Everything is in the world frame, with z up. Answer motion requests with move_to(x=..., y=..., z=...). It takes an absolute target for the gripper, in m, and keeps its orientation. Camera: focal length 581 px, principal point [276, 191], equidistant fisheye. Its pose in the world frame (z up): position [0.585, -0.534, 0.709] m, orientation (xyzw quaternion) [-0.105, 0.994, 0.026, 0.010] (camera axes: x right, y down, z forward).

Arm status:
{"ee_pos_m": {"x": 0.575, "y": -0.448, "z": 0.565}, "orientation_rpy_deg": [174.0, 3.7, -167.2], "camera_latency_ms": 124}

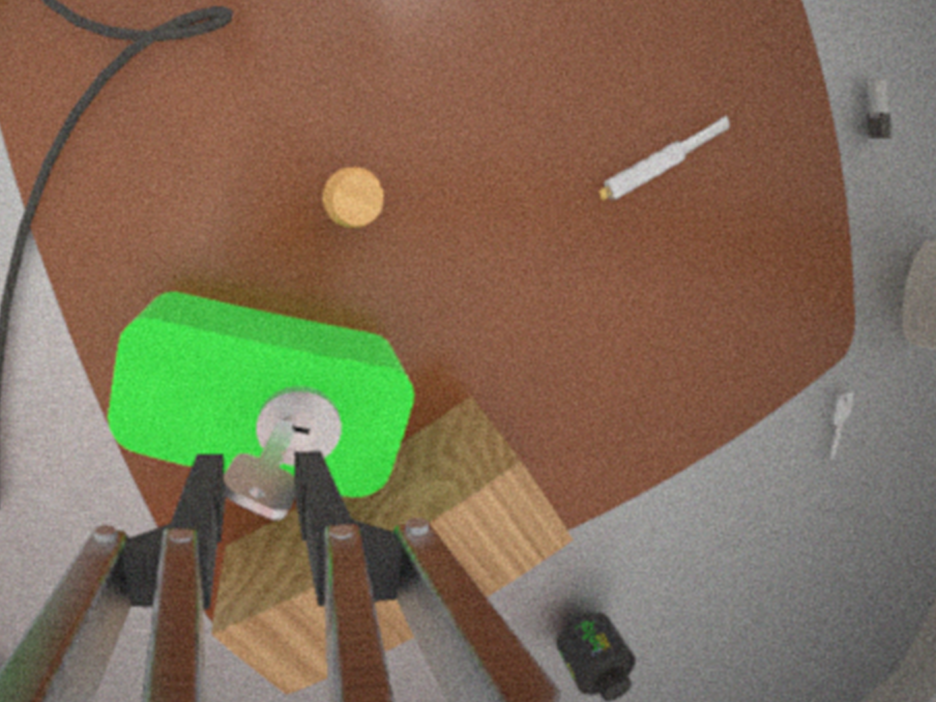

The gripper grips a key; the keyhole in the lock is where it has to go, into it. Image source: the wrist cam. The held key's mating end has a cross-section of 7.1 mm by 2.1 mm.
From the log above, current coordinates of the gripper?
{"x": 0.575, "y": -0.448, "z": 0.565}
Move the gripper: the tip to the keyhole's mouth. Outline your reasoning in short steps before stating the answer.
Now at {"x": 0.575, "y": -0.448, "z": 0.565}
Move by {"x": -0.004, "y": 0.002, "z": -0.002}
x: 0.575 - 0.004 = 0.571
y: -0.448 + 0.002 = -0.446
z: 0.565 - 0.002 = 0.563
Final answer: move_to(x=0.571, y=-0.446, z=0.563)
